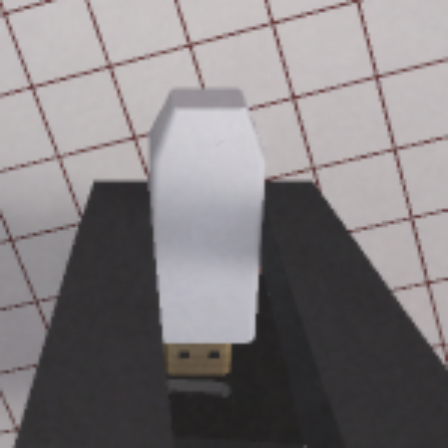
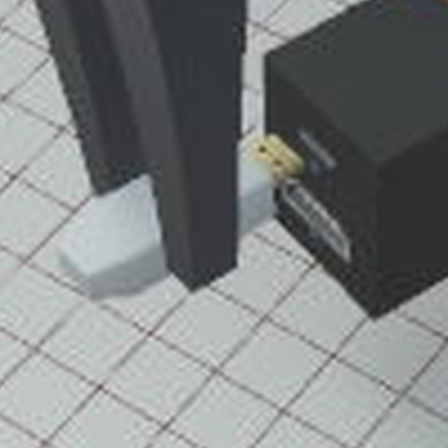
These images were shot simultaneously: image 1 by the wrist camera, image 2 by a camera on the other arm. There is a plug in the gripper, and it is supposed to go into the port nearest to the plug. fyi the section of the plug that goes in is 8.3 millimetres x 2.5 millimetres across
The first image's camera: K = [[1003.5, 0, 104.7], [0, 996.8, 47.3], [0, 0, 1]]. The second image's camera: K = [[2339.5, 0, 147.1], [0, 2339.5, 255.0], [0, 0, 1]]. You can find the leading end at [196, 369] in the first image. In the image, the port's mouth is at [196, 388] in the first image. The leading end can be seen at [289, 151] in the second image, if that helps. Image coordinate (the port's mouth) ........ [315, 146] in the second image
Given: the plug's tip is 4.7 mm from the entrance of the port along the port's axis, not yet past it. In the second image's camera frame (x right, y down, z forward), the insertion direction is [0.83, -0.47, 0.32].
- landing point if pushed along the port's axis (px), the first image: [195, 399]
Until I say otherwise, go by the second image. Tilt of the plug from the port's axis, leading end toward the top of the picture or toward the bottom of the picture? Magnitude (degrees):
0.0 degrees
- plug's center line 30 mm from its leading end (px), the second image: [116, 248]
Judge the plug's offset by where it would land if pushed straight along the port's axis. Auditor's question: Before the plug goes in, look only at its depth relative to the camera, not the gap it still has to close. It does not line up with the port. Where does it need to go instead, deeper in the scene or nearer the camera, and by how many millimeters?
Deeper in the scene, 2 mm
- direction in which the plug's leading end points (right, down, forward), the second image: [0.83, -0.47, 0.32]
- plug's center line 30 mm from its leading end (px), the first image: [205, 156]
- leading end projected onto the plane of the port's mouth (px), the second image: [315, 137]
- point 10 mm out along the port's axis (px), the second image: [259, 177]
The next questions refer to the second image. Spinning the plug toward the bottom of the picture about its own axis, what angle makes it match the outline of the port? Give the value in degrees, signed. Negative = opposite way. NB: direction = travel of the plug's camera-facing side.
4.6
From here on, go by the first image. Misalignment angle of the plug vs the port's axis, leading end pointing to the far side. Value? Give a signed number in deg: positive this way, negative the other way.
0.0
